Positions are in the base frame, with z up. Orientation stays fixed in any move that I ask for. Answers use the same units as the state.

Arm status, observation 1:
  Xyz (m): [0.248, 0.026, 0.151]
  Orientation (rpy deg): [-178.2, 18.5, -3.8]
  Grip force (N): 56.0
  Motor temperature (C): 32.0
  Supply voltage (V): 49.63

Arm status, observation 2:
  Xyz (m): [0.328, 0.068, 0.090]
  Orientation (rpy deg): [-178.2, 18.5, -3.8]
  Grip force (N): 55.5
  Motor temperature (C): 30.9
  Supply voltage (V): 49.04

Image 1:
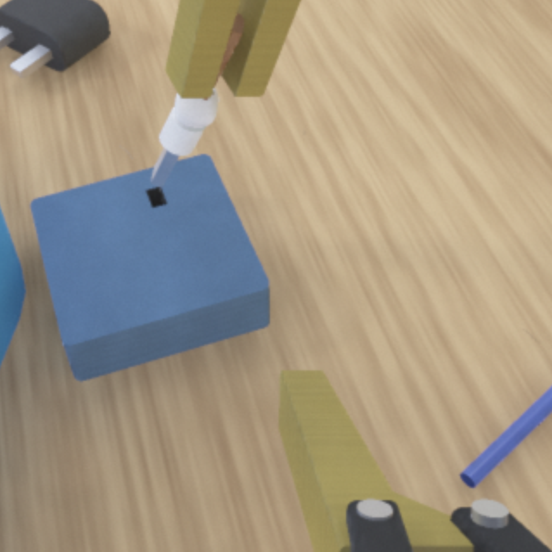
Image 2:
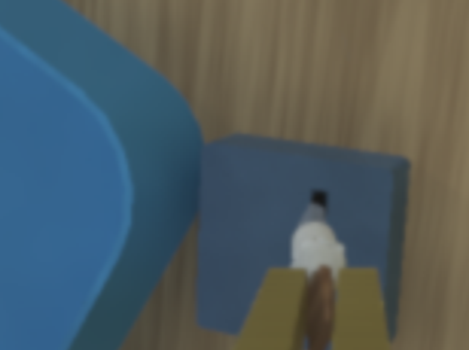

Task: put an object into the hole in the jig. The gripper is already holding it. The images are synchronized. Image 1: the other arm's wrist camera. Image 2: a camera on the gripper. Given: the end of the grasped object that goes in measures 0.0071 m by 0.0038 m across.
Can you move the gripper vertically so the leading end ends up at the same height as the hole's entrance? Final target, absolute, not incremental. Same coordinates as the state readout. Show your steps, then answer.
Now at [0.328, 0.068, 0.090]
Move by [0.000, 0.000, -0.008]
x: 0.328 + 0.000 = 0.328
y: 0.068 + 0.000 = 0.068
z: 0.090 - 0.008 = 0.082
Final answer: [0.328, 0.068, 0.082]

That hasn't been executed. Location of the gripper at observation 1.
[0.248, 0.026, 0.151]
